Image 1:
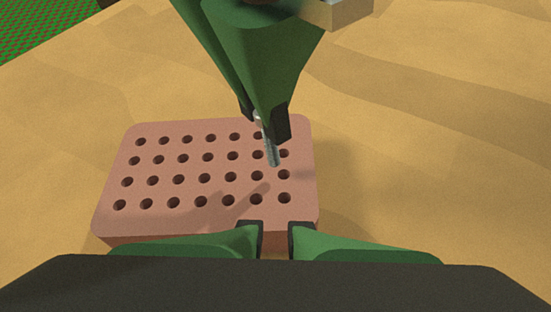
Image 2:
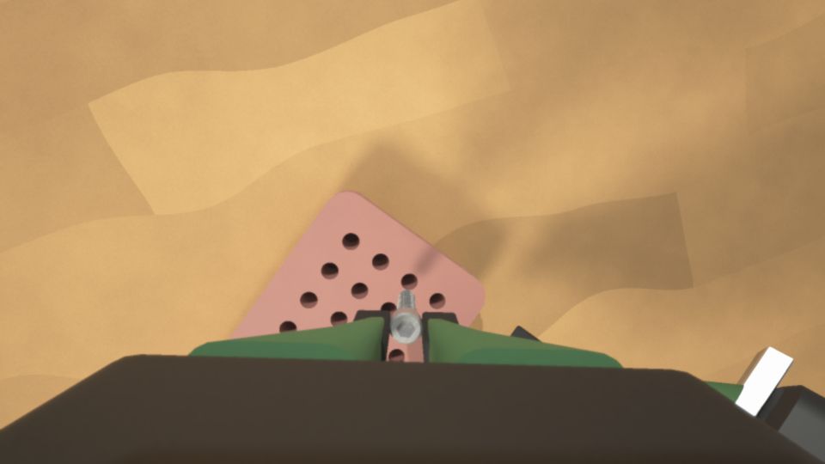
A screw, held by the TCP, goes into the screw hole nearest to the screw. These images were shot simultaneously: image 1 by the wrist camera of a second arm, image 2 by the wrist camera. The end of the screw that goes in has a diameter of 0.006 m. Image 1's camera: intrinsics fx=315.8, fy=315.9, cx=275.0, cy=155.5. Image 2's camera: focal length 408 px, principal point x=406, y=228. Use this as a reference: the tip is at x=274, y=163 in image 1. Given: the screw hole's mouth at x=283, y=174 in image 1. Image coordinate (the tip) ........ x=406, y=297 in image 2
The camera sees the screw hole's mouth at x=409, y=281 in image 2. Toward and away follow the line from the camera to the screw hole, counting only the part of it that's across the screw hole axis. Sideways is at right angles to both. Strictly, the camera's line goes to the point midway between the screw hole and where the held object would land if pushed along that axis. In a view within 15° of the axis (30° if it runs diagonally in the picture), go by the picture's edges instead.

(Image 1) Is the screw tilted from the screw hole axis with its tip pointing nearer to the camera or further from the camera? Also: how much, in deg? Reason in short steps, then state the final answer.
Tip at x=274, y=163
10 mm back along its center line: x=271, y=148
If it were straight, that would be at x=272, y=150
The difference has a component of 1.9 px further from the camera
At about 1.72 px/mm, that's 1.9 / 1.72 = 1.1 mm
Its rear end leans asin(1.1 / 10) = 6° that way, so its tip points nearer to the camera
Answer: 6° nearer
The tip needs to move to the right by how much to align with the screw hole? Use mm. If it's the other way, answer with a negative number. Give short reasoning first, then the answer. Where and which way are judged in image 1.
Tip at x=274, y=163, screw hole at x=283, y=174
Gap along the axis ≈ 9.8 mm
Pushed straight in, it lands at x=276, y=174
Its miss has a component of 7.6 px to the left
Scale that way ≈ 2.0 px/mm
Offset = 7.6 / 2.0 = 3.8 mm
Answer: 3.8
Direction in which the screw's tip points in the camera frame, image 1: [0.13, 0.69, 0.71]
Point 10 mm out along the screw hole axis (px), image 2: x=412, y=288
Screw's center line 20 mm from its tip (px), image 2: x=406, y=315
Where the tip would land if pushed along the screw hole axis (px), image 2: x=403, y=289
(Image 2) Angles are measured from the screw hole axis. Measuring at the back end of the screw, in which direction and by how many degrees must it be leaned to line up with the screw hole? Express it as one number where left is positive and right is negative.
-6°
